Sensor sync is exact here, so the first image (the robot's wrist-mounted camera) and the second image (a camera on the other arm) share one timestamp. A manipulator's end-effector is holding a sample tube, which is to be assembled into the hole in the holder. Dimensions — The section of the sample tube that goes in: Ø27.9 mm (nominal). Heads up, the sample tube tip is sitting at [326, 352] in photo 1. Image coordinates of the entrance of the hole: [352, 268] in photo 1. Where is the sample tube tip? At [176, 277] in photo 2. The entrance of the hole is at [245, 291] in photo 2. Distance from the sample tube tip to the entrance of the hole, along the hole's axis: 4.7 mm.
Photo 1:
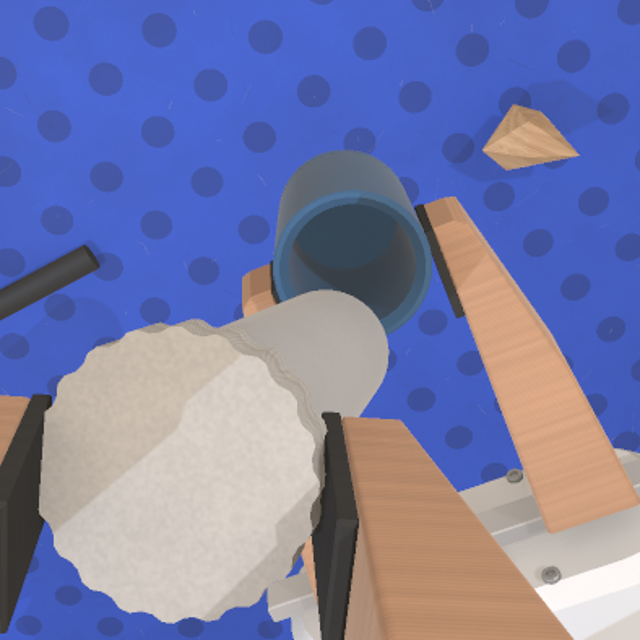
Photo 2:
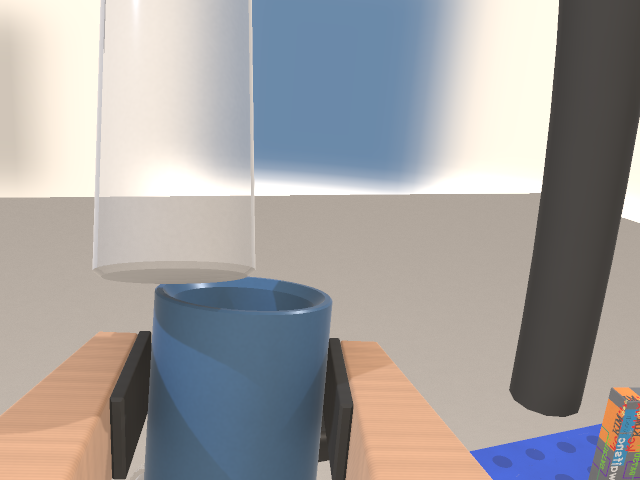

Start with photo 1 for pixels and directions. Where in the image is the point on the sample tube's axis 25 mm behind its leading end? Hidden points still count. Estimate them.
[305, 368]
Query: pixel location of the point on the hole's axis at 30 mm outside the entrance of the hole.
[359, 312]
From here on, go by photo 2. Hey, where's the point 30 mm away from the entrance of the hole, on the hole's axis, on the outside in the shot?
[256, 142]
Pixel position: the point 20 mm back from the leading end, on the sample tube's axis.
[177, 167]
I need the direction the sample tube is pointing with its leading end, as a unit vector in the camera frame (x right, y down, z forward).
[0.03, 0.99, -0.16]
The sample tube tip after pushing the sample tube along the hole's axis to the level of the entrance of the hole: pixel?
[174, 303]
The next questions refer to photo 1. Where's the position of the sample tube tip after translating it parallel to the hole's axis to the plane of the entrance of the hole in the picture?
[326, 344]
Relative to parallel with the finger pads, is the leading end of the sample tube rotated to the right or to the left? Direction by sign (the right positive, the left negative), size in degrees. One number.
+15.0
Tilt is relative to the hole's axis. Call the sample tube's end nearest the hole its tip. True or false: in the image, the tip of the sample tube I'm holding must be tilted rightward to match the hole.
False
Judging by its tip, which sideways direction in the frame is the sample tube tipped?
Right
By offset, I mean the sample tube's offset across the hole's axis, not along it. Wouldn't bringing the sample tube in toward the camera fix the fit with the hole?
Yes
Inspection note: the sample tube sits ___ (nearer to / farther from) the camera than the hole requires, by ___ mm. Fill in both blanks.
Farther from, 17 mm
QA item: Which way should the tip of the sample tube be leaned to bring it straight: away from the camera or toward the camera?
The tip should be leaned 14.4° toward the camera.
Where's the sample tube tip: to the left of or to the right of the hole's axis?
Left
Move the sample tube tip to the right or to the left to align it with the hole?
Right
